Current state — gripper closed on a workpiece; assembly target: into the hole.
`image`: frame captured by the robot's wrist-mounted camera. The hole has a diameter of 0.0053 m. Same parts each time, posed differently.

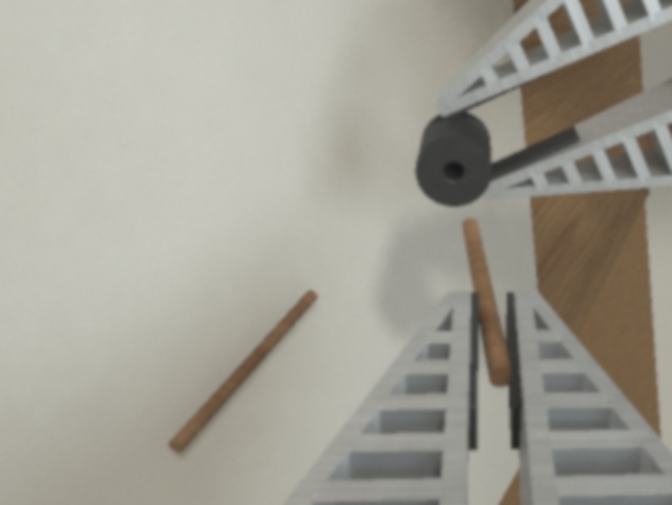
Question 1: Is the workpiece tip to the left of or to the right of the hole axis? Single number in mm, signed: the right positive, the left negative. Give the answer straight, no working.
4.9
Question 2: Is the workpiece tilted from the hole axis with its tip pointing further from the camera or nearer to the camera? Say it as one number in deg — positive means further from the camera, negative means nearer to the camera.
3
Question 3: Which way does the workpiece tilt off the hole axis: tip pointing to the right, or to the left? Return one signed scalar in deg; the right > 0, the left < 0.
-5

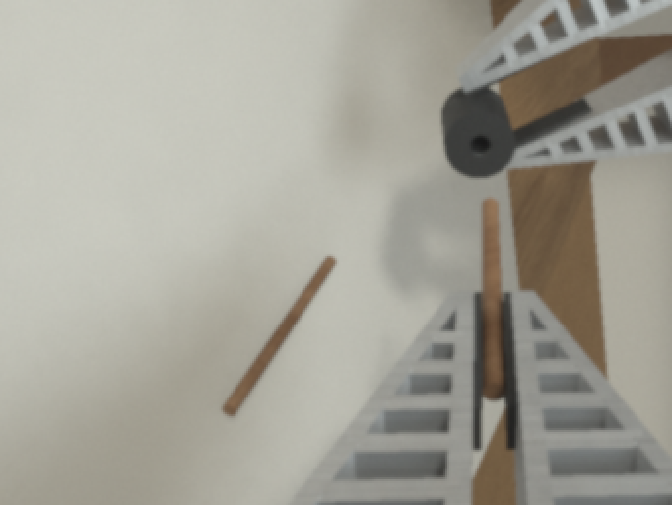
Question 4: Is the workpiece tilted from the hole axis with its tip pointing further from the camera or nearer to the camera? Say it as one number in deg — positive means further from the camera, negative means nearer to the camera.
1
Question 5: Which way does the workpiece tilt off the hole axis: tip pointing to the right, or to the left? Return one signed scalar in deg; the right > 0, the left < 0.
5

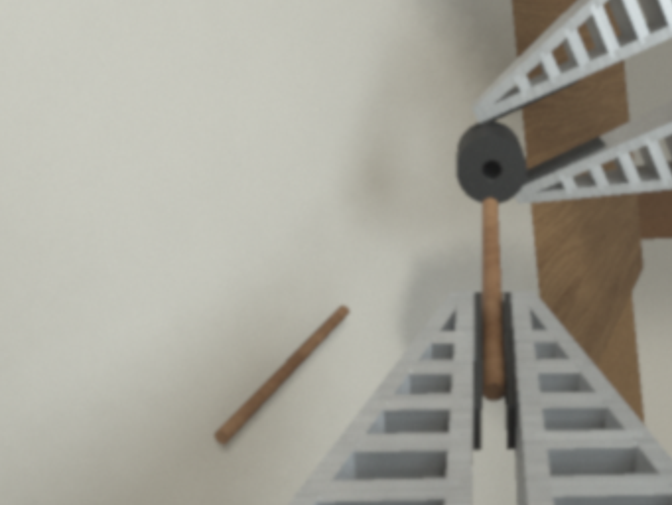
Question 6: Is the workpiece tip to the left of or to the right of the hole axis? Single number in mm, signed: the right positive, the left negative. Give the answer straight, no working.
-1.3
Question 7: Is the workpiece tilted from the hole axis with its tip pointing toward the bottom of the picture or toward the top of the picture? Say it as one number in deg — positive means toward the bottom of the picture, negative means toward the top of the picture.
-12
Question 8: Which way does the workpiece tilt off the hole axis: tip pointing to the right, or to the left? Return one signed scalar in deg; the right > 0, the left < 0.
1
